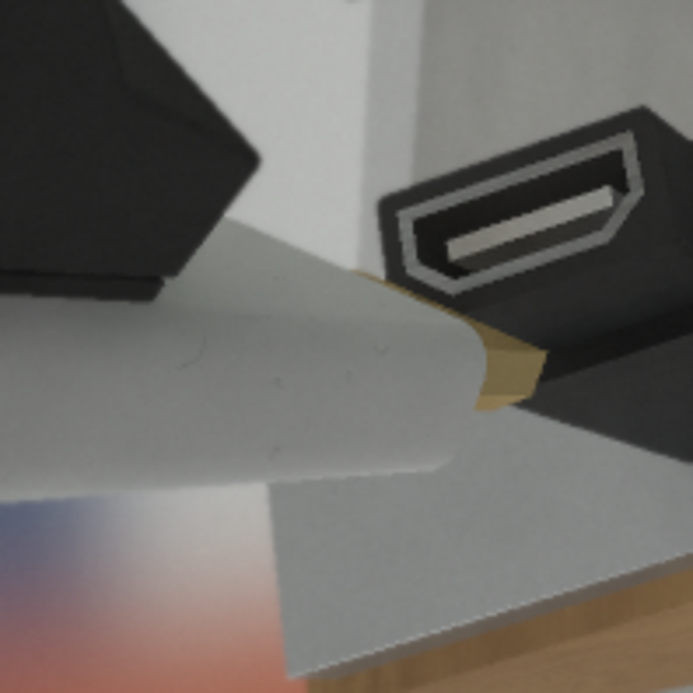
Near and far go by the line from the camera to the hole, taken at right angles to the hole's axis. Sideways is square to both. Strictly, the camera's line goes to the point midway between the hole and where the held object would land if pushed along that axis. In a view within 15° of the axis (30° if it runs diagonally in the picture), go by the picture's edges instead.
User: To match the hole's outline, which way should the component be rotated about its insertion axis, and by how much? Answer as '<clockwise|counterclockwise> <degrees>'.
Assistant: counterclockwise 39
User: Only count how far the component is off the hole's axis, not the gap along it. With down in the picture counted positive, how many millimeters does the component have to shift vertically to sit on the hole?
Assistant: -9 mm
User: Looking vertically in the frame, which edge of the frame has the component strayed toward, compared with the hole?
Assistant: The bottom edge
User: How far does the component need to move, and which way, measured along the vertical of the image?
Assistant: 9 mm toward the top
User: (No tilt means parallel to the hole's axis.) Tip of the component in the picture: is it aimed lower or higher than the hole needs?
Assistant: higher
